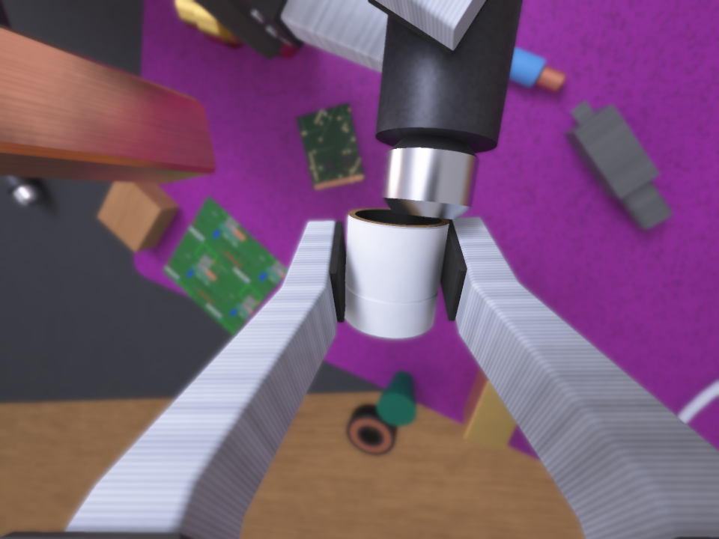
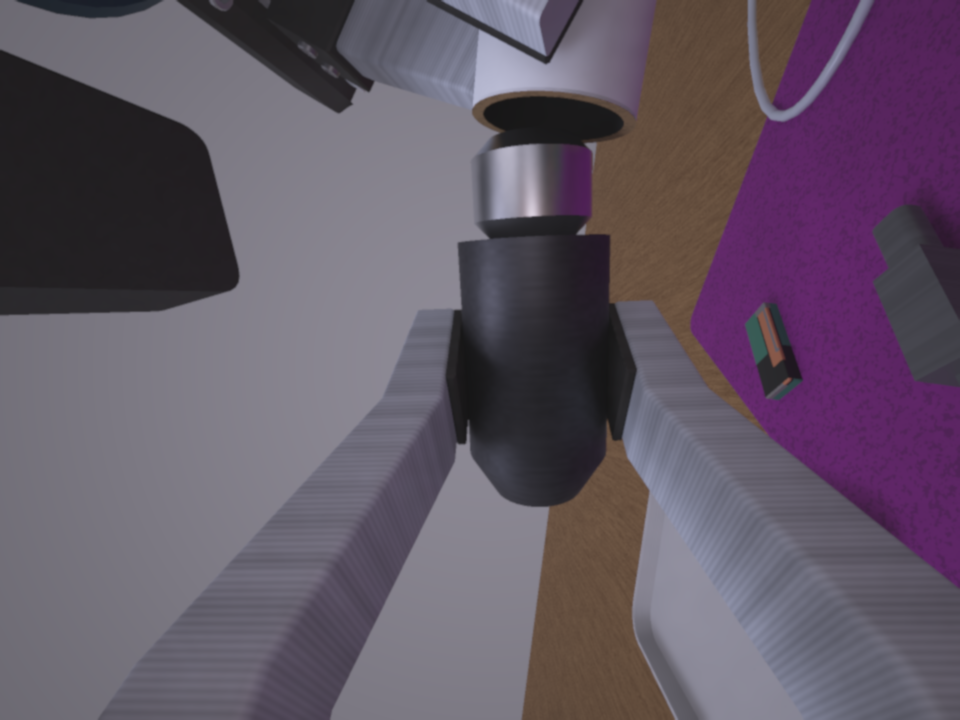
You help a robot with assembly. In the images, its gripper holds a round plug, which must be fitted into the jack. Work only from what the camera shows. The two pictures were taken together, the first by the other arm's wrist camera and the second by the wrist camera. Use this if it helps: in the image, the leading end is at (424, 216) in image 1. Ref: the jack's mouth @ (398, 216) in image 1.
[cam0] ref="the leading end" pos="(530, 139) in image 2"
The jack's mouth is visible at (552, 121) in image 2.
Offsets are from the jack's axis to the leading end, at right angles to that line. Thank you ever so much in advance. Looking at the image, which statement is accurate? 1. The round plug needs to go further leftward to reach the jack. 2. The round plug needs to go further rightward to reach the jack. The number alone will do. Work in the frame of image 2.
2
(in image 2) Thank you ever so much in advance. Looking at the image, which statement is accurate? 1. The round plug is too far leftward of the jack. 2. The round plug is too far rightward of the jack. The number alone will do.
1
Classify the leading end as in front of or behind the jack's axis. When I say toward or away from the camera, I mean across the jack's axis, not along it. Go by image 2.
Behind
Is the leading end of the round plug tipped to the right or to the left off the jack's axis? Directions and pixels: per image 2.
Left
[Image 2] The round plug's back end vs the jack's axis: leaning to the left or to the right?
Right
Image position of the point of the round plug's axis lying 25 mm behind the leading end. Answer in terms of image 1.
(443, 80)
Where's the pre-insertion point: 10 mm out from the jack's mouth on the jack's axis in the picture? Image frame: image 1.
(403, 167)
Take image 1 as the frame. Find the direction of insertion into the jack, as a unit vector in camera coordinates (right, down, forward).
[-0.07, 0.94, 0.34]
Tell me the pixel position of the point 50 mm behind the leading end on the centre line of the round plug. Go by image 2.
(537, 455)
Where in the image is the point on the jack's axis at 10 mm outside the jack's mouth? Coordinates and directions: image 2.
(542, 201)
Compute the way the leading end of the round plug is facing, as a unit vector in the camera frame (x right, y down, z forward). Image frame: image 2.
[-0.05, -0.97, -0.24]
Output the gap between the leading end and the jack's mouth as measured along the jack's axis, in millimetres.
1.1 mm
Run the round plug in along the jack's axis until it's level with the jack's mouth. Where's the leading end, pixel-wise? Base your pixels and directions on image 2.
(531, 131)
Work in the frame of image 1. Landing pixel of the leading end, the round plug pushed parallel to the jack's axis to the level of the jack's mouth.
(423, 221)
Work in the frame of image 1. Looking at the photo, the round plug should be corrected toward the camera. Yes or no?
No
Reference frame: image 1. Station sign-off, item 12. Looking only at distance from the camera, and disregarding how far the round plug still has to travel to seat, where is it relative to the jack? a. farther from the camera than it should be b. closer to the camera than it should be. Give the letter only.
b
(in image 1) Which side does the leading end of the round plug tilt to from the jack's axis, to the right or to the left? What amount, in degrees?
Left, 1 degree
